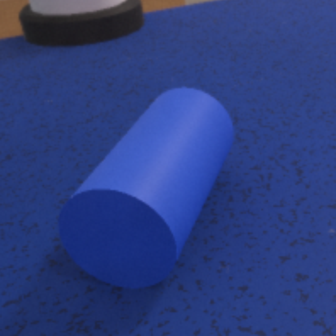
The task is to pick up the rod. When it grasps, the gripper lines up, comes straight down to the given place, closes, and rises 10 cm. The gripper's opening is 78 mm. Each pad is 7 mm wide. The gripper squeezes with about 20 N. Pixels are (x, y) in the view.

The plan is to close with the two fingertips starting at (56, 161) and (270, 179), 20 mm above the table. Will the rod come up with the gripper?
Yes
